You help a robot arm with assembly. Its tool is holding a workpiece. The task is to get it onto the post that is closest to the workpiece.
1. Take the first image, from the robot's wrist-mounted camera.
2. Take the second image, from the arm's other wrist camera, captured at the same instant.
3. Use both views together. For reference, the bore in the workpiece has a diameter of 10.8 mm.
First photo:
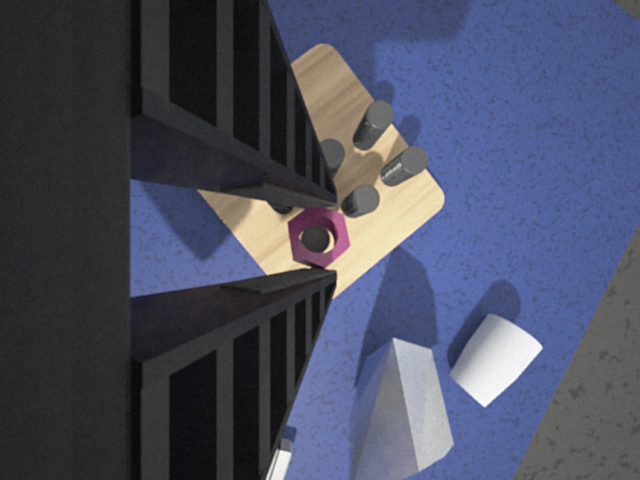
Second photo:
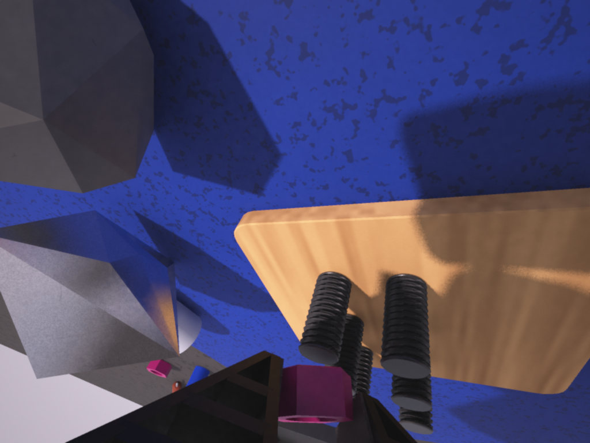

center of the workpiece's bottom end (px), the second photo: (310, 373)
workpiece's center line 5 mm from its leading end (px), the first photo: (317, 237)
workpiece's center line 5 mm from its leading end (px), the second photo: (311, 399)
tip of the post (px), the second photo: (318, 355)
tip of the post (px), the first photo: (315, 239)
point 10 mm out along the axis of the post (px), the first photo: (318, 239)
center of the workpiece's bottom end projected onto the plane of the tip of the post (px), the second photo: (315, 354)
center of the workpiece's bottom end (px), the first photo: (316, 242)
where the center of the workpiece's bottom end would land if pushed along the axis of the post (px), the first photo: (315, 241)
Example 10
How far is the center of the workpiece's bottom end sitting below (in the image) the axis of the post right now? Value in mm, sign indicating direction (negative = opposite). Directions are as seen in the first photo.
0.8
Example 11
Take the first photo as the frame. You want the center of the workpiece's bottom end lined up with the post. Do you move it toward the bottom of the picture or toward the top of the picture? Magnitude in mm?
up, 0.8 mm
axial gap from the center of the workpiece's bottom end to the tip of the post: 4.3 mm
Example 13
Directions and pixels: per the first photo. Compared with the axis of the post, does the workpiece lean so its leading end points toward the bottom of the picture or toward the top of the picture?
down
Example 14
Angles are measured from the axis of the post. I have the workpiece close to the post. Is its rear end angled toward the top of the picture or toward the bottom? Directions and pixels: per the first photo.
Top
